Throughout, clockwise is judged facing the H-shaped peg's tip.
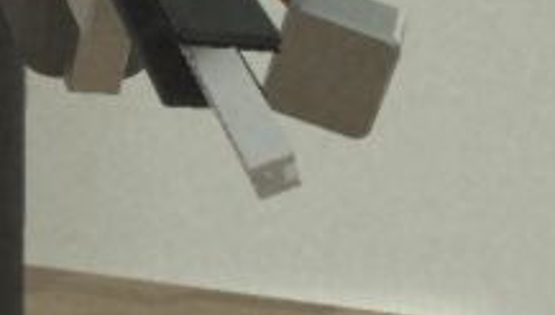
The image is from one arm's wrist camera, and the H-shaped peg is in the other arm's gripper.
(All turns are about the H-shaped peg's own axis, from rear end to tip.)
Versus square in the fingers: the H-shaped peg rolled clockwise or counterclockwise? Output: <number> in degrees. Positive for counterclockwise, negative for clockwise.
+27
